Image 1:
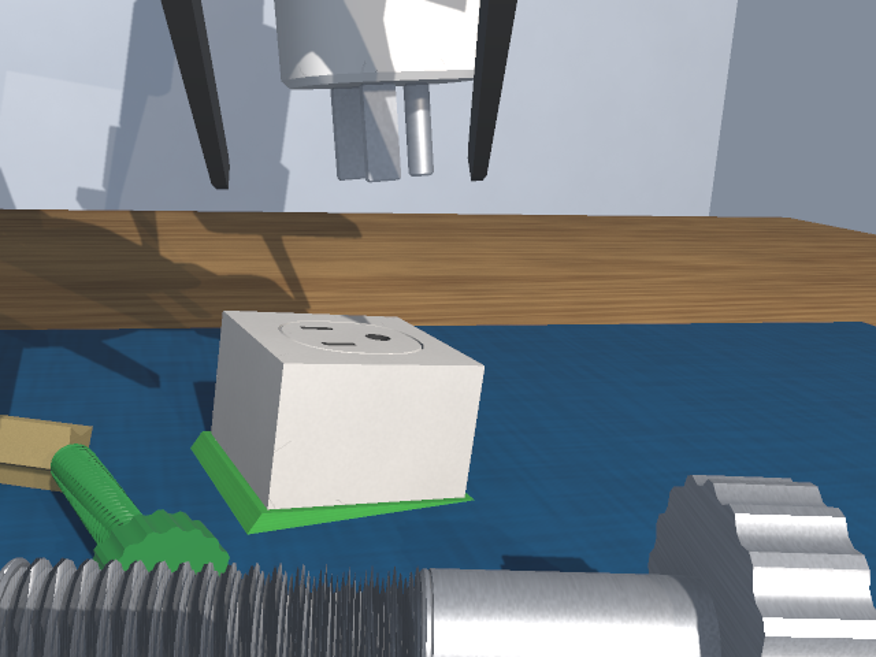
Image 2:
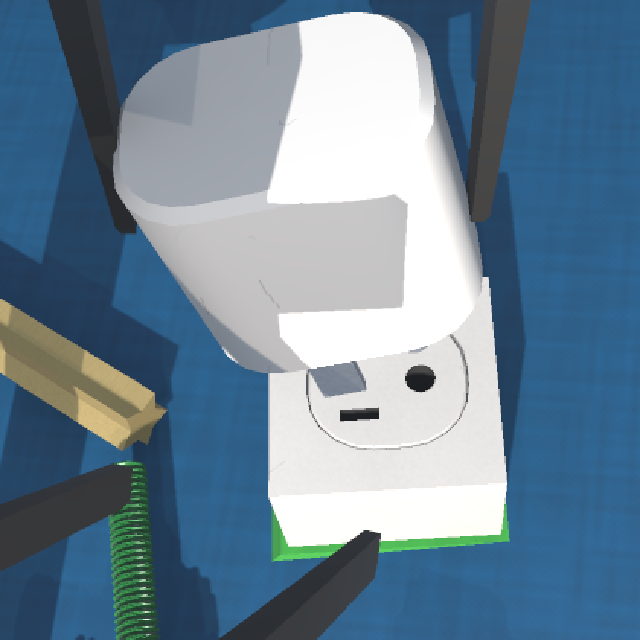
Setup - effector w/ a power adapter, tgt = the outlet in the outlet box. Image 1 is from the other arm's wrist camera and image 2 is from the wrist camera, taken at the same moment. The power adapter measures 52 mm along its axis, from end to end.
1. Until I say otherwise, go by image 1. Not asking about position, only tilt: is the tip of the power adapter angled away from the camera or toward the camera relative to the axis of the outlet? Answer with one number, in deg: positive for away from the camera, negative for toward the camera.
0
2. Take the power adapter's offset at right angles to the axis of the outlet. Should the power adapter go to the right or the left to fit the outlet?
It should go to the left.
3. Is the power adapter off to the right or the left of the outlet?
It's off to the right.
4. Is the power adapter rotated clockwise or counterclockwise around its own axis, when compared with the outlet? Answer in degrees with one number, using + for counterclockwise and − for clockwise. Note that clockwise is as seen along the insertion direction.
2
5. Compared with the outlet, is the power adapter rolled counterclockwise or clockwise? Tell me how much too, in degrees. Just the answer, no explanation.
counterclockwise, 2°
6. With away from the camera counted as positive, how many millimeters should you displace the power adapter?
10.1 mm
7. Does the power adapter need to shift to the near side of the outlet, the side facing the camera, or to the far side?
far
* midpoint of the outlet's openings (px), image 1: (351, 336)
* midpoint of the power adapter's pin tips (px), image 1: (393, 178)
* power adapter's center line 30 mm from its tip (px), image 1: (382, 8)
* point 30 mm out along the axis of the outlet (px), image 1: (369, 188)
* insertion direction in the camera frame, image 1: [-0.14, 0.97, 0.20]
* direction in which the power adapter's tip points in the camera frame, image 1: [0.06, 0.98, 0.21]
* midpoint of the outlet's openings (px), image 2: (387, 380)
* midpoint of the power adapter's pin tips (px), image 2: (377, 348)
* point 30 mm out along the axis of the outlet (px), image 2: (377, 294)
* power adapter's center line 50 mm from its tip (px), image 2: (270, 116)
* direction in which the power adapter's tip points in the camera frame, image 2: [0.21, 0.48, 0.85]
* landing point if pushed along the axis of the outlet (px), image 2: (388, 436)
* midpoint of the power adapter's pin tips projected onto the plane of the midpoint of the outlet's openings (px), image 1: (371, 350)
